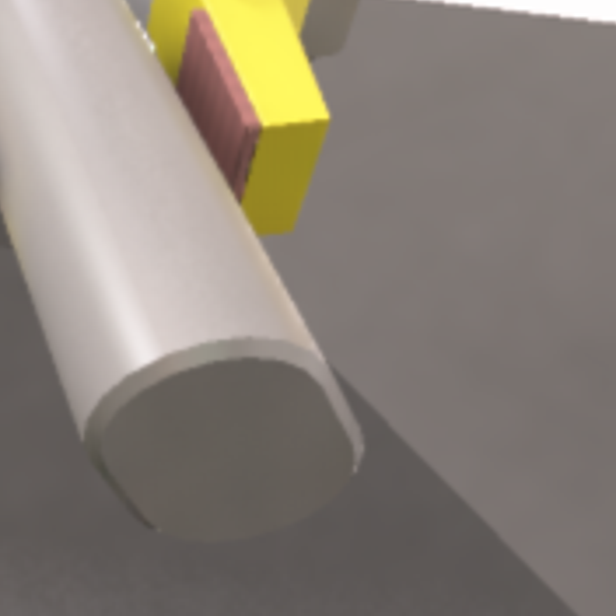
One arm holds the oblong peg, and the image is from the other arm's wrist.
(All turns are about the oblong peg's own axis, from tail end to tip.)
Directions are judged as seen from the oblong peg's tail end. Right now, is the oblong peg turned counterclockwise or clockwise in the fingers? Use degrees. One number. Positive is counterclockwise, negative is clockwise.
-26
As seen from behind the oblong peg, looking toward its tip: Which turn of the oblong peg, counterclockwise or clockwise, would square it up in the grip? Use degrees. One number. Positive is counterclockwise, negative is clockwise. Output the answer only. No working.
+26
